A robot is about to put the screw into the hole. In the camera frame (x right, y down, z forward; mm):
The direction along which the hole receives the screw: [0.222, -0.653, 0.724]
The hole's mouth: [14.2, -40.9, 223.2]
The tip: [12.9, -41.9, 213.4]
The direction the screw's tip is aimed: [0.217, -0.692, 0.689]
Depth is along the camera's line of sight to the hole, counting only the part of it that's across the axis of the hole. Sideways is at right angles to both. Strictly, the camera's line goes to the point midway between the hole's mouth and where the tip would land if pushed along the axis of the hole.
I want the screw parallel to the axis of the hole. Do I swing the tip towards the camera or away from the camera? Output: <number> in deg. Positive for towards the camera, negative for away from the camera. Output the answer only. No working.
-3
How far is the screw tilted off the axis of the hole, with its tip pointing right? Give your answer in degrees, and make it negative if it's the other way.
-1
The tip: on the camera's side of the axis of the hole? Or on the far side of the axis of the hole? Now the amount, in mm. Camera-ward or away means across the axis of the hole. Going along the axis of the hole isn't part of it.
camera's side, 7.1 mm
